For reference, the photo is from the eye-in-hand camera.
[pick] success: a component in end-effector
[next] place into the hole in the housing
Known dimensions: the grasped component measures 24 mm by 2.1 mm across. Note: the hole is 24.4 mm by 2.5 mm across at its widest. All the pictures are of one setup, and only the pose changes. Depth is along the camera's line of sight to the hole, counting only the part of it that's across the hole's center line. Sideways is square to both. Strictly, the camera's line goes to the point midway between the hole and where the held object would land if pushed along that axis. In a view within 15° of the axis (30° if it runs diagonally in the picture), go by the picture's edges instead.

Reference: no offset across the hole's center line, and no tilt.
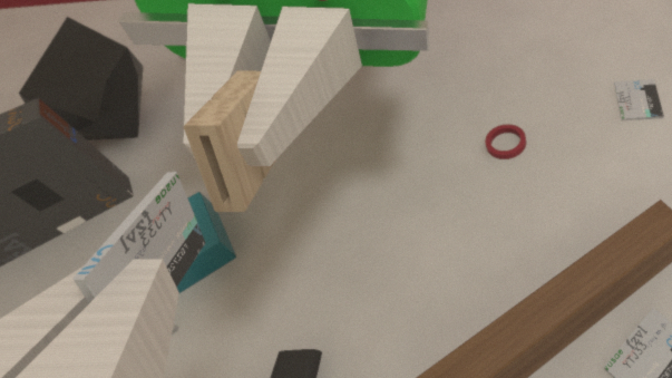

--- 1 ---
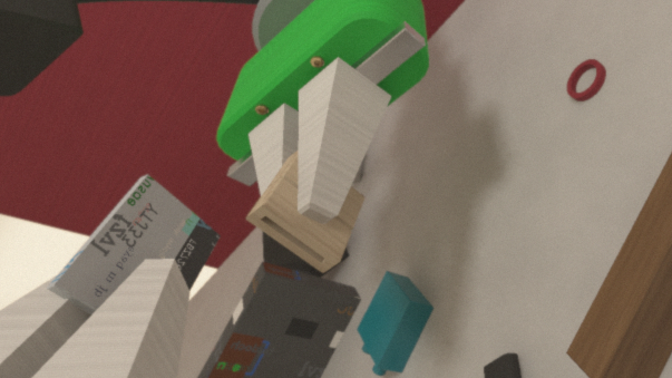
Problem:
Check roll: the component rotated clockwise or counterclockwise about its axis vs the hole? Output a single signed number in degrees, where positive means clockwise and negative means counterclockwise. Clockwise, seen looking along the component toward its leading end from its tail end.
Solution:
14

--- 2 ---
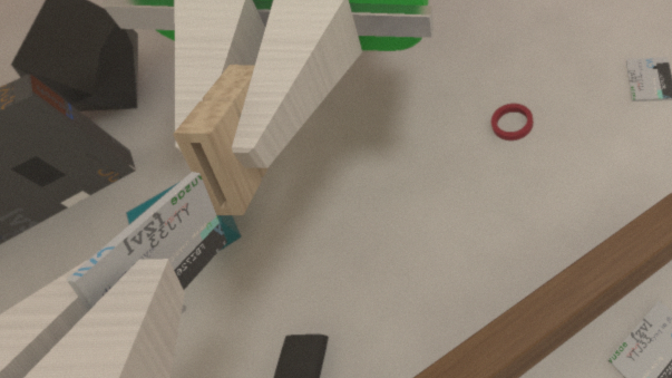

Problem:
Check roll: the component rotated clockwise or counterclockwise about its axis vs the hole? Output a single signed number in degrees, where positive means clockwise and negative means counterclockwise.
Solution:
0
